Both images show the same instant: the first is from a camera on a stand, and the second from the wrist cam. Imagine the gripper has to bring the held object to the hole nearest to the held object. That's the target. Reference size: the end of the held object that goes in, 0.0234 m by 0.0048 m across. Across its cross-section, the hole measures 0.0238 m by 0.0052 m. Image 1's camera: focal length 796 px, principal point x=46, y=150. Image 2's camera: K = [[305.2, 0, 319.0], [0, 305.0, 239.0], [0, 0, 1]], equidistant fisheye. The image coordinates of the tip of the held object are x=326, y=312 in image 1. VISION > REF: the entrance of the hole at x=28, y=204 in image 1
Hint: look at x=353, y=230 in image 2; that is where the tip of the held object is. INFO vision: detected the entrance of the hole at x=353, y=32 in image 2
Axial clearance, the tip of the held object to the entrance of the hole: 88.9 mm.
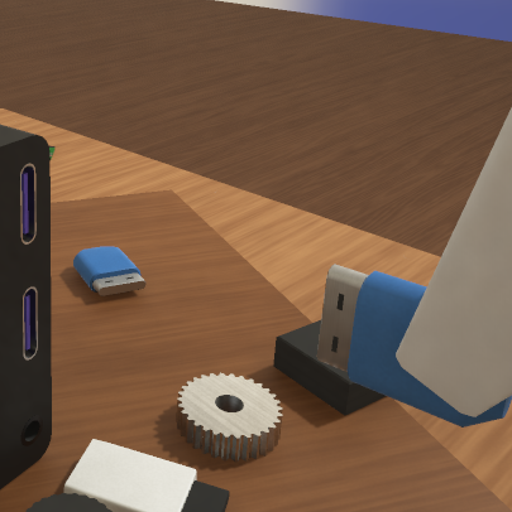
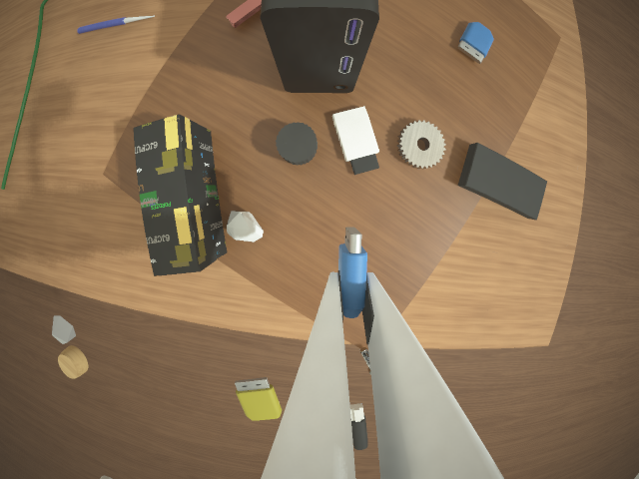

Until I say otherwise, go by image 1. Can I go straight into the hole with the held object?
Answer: Yes. It's lined up and straight, so guide it straight in.
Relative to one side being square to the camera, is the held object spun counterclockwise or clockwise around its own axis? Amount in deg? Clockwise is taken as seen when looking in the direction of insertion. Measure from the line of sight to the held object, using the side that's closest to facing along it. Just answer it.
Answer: 31° counterclockwise
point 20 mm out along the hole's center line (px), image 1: x=81, y=224
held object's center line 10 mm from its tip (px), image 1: x=372, y=329
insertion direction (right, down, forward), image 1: [-0.74, -0.22, 0.64]
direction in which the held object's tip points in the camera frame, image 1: [-0.73, -0.22, 0.64]
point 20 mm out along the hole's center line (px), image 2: x=353, y=71
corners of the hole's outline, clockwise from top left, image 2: x=349, y=19, x=362, y=19, x=355, y=43, x=345, y=43
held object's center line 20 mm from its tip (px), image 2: x=351, y=276
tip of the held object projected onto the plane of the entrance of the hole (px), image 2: x=353, y=32
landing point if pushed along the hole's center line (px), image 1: x=28, y=204
